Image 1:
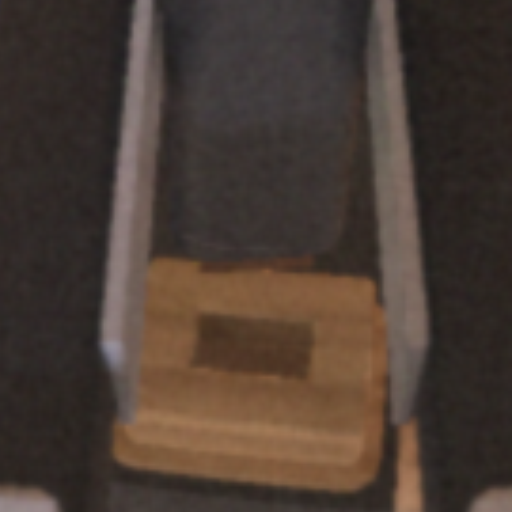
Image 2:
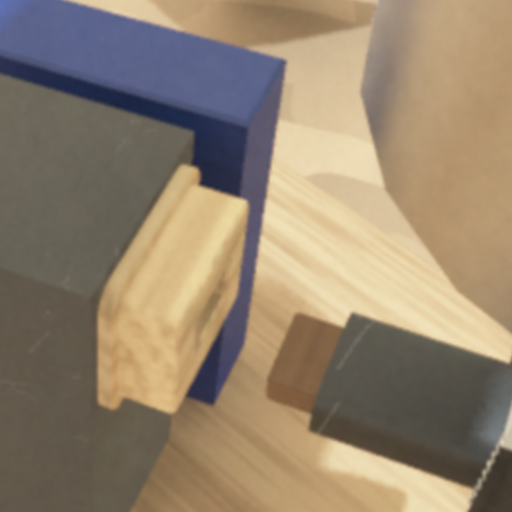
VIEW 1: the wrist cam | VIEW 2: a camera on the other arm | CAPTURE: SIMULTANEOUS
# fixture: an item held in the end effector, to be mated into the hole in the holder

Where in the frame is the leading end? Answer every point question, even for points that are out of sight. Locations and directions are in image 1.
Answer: (253, 247)
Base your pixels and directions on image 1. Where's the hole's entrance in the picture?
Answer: (253, 343)
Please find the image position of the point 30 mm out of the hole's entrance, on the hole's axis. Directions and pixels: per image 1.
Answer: (263, 161)
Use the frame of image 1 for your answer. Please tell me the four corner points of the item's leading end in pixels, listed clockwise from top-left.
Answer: (199, 227), (303, 221), (309, 267), (202, 273)
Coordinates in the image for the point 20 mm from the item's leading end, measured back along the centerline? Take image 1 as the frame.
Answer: (259, 115)
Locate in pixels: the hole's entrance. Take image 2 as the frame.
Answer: (211, 308)
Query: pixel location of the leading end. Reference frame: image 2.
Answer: (280, 354)
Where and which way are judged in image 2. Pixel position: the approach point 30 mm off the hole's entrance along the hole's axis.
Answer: (445, 387)
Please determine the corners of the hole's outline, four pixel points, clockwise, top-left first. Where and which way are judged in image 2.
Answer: (229, 261), (225, 296), (193, 356), (196, 322)
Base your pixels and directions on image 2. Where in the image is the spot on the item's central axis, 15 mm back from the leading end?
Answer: (394, 393)
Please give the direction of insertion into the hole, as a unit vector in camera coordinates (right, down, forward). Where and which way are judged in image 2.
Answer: [-0.91, -0.34, 0.24]
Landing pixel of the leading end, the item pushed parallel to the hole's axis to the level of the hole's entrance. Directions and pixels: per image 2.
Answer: (211, 331)
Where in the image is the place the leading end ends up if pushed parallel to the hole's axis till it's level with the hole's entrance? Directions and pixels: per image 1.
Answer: (251, 298)
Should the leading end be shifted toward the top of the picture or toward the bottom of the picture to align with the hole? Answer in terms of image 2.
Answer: up
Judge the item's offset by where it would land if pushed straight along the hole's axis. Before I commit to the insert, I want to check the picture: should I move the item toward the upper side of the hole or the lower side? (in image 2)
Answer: Move it toward the upper side in the picture.
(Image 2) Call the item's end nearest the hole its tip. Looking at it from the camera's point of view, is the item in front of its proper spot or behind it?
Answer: behind
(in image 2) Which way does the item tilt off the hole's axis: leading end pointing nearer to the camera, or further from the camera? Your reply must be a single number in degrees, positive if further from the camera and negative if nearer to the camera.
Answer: 0
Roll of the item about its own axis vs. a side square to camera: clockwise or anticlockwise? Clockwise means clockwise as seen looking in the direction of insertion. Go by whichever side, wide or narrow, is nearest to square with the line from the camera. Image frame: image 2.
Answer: clockwise
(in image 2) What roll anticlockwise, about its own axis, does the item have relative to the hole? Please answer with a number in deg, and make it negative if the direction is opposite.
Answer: 12
